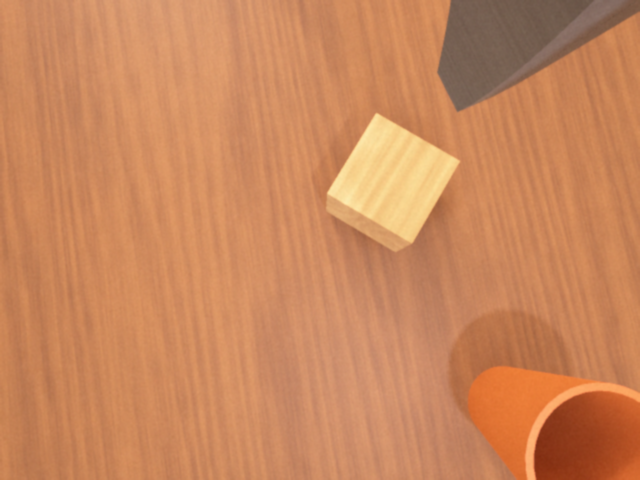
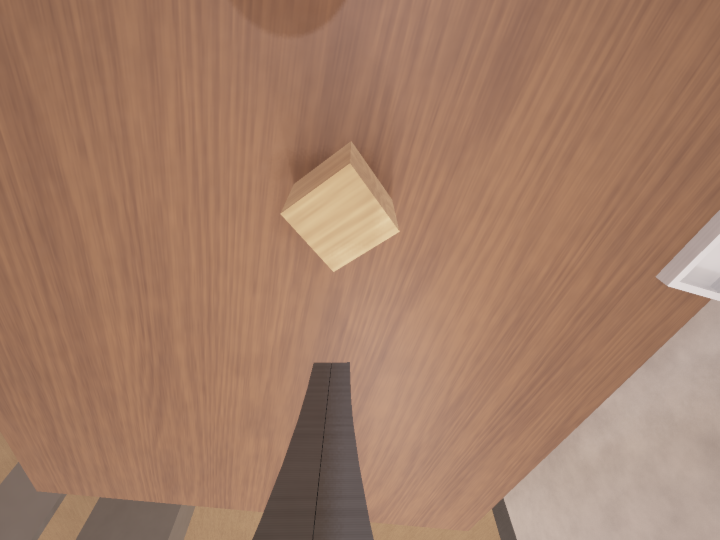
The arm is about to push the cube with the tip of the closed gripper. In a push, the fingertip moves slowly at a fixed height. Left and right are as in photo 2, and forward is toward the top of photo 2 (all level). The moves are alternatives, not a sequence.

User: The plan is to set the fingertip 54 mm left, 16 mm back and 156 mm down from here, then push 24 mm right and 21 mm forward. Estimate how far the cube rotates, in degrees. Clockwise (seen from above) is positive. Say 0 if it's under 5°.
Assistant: 25

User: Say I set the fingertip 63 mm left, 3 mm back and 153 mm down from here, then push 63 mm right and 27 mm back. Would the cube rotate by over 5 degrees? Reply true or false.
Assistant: true

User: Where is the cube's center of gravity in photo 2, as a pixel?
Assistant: (342, 206)

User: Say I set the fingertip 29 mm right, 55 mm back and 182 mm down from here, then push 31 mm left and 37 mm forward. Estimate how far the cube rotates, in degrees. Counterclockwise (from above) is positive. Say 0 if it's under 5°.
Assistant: -23

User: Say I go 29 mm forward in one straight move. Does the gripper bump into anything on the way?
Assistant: No.
